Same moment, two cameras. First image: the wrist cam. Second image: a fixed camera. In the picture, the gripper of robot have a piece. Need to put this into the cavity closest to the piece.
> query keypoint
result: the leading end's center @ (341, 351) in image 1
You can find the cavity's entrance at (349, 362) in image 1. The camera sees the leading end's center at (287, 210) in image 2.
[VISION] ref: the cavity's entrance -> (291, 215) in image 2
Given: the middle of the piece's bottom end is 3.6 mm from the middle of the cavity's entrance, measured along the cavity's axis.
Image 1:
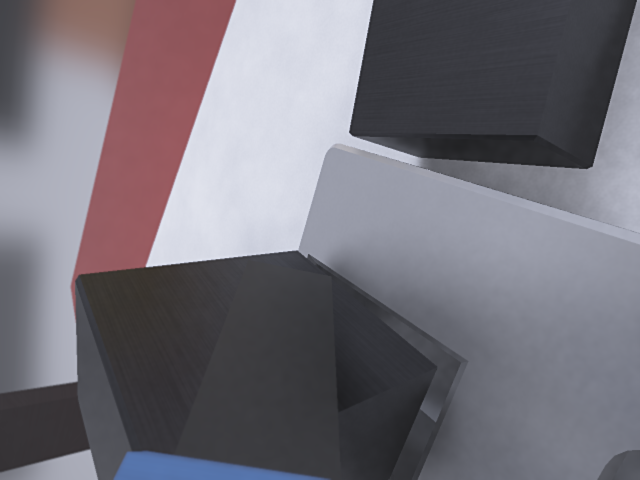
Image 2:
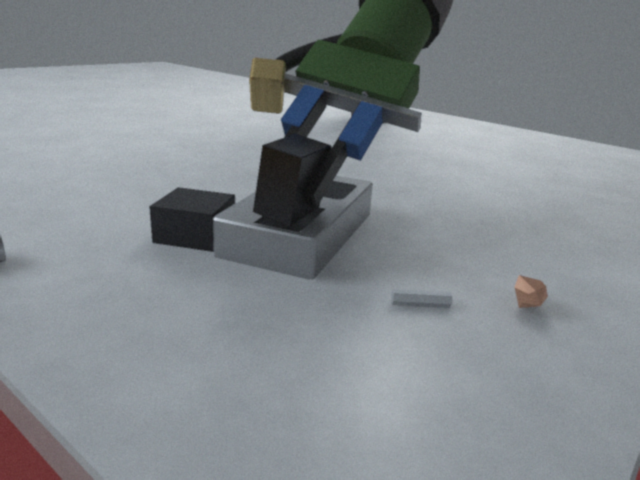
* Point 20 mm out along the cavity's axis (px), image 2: (292, 190)
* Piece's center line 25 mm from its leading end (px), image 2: (292, 179)
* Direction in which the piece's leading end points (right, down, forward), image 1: [0.78, -0.08, 0.62]
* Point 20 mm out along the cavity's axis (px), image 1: (284, 375)
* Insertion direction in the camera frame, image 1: [0.75, 0.05, 0.66]
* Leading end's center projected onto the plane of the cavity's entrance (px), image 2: (287, 214)
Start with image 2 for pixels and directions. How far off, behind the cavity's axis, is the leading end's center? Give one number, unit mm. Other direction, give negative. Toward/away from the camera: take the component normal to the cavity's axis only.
0.5
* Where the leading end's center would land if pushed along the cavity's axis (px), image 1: (351, 349)
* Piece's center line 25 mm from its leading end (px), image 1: (248, 382)
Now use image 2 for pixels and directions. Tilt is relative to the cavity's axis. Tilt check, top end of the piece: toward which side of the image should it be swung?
Left
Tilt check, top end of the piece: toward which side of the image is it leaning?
Right
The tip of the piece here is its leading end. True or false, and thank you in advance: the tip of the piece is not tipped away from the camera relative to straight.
False
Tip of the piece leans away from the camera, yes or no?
Yes
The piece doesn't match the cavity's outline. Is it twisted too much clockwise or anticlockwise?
clockwise
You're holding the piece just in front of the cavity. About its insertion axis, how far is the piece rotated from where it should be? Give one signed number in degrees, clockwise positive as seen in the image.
+4.6°
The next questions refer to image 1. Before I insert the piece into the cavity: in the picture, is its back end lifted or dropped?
Dropped
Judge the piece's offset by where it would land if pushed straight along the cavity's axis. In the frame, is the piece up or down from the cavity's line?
It's up from the line in the frame.
